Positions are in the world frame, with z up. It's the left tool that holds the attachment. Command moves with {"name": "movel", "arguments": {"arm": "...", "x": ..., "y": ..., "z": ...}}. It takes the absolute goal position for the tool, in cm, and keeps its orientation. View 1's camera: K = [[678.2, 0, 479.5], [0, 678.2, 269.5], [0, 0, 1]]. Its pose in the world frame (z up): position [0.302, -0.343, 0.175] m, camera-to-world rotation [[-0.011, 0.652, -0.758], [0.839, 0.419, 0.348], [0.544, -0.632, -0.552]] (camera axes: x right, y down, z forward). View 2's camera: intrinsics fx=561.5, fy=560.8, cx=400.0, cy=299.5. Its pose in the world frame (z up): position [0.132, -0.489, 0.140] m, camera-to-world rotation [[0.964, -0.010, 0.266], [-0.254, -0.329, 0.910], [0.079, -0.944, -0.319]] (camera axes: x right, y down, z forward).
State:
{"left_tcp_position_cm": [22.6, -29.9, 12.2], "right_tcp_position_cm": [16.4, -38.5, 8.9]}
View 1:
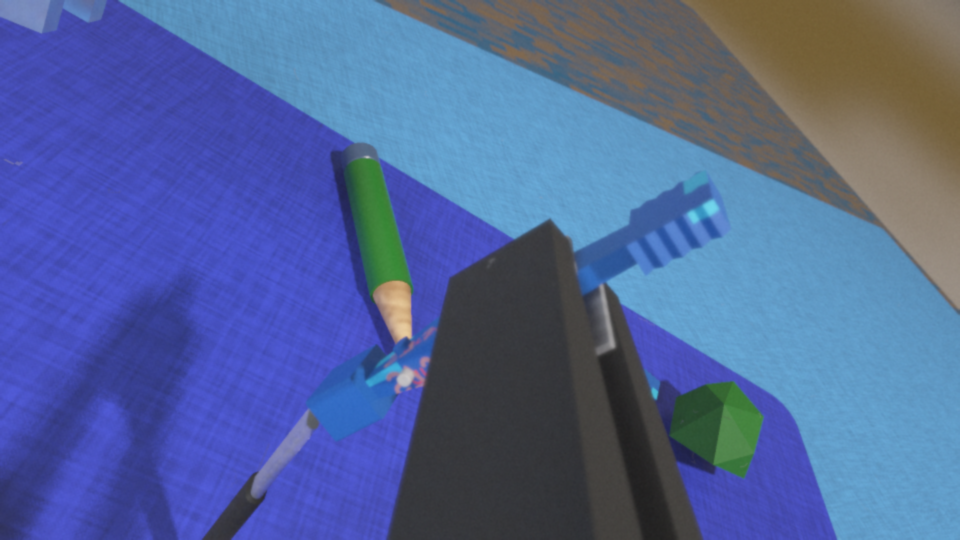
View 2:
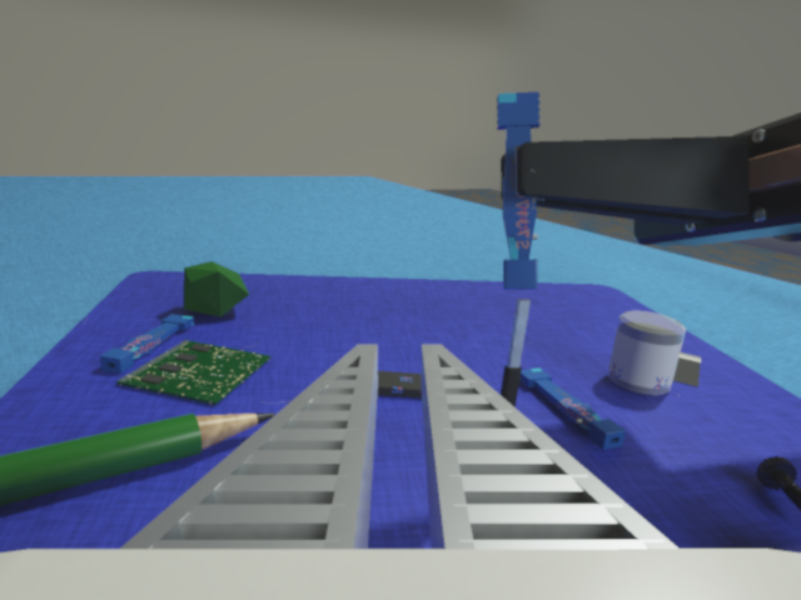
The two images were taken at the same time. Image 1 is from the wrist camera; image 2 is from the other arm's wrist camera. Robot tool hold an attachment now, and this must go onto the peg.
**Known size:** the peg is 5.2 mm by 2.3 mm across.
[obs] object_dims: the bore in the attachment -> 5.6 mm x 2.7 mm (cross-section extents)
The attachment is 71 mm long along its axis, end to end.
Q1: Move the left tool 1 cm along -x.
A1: {"name": "movel", "arguments": {"arm": "left", "x": 21.6, "y": -29.9, "z": 12.2}}

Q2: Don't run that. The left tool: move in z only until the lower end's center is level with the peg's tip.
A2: {"name": "movel", "arguments": {"arm": "left", "x": 22.6, "y": -29.9, "z": 11.8}}
